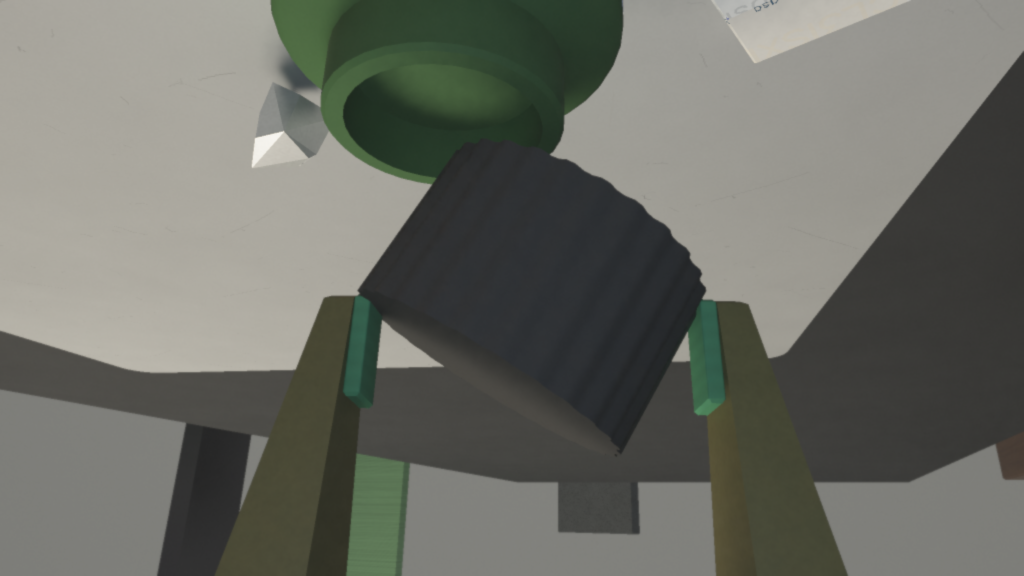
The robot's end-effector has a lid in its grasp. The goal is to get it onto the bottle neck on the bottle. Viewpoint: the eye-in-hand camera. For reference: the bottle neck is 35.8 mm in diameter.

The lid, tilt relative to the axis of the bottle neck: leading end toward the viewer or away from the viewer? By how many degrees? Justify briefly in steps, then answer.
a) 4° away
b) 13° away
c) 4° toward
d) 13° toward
If it were straight, the lid would be seen about 65° from end-on
It's seen about 69° from end-on
Its back end leans 69 - 65 = 4° away from the viewer, so its leading end points toward the viewer
Final answer: c
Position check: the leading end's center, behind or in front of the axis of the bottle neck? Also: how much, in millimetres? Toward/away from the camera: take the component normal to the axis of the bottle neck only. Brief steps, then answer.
Leading end at (572, 236), bottle neck at (443, 129)
Gap along the axis ≈ 13.5 mm
Pushed straight on, it lands at (571, 159)
Its miss has a component of 25.3 px away from the viewer
Scale that way ≈ 3.56 px/mm
Offset = 25.3 / 3.56 = 7.1 mm
Final answer: 7.1 mm behind
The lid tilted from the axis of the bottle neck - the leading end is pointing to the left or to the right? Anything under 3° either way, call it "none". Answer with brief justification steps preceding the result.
Leading end at (572, 236)
20 mm back along its center line: (503, 346)
If it were straight, that would be at (573, 365)
The difference has a component of 69.3 px to the left
At about 6.97 px/mm, that's 69.3 / 6.97 = 9.9 mm
Its back end leans asin(9.9 / 20) = 30° that way, so its leading end points to the right
Final answer: right
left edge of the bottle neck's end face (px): (328, 126)
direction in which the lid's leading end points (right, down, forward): [0.52, -0.82, 0.25]
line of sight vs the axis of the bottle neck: 57°
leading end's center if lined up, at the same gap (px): (438, 211)
